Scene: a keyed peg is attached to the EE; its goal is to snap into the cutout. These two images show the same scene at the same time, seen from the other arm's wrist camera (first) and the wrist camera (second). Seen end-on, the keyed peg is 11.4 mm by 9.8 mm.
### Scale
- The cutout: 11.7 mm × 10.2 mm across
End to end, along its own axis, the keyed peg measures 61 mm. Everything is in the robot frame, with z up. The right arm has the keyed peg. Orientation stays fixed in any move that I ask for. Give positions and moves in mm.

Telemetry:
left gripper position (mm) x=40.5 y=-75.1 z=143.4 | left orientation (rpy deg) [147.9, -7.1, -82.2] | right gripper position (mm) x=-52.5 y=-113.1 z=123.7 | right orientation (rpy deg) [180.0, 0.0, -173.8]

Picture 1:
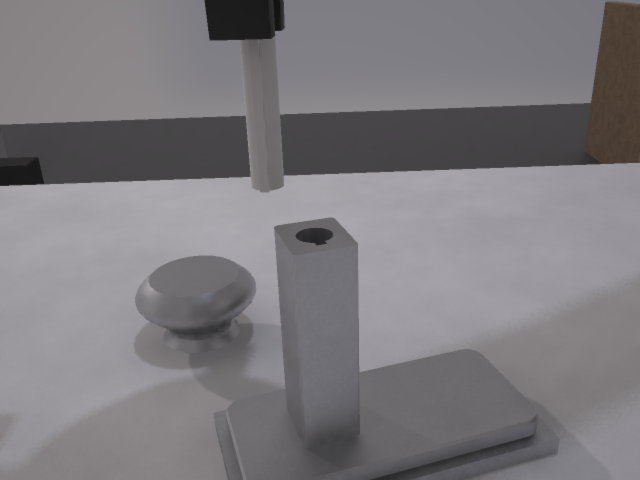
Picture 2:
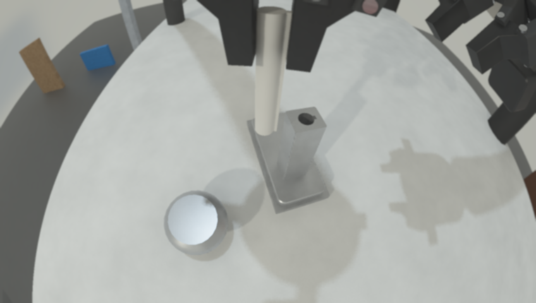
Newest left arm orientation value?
[147.9, -7.1, -82.2]
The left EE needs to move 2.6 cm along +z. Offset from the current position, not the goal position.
x=0.0 y=0.0 z=26.0
